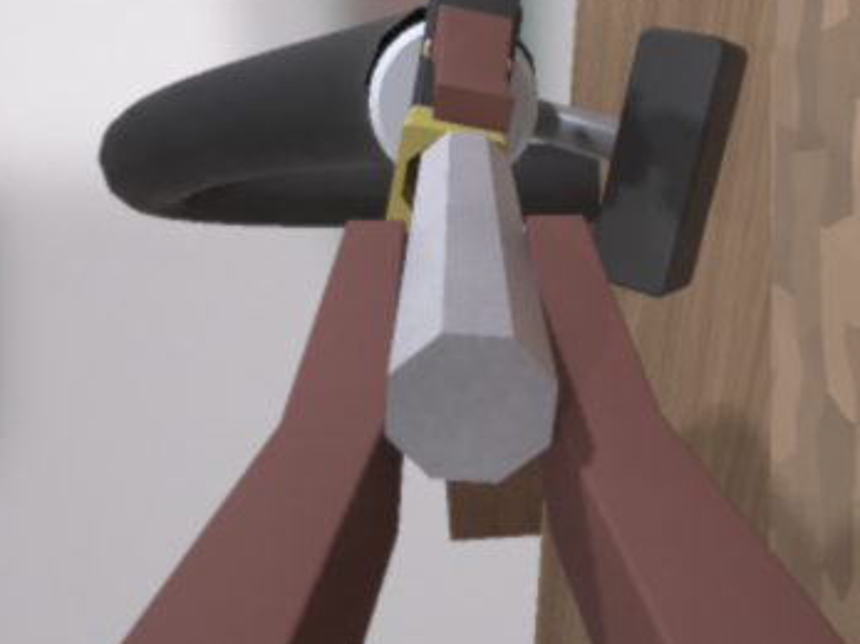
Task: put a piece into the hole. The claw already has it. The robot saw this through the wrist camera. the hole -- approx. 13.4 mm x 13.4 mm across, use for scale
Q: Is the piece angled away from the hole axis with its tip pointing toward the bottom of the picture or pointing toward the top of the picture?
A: Up

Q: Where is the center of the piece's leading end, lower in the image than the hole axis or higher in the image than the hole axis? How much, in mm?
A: Higher, 4.2 mm

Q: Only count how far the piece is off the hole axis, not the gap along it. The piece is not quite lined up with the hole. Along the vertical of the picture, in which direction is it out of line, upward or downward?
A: Upward

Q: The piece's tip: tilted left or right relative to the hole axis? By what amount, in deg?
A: Right, 1°
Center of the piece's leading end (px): (464, 173)
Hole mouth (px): (447, 186)
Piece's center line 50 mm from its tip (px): (468, 338)
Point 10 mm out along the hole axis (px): (447, 198)
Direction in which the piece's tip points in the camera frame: [-0.03, -0.36, 0.93]

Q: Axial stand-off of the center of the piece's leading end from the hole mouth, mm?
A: Unclear when looking along the axis: about 10 to 24 mm. A look from the side would settle it.
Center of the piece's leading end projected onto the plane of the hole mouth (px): (462, 159)
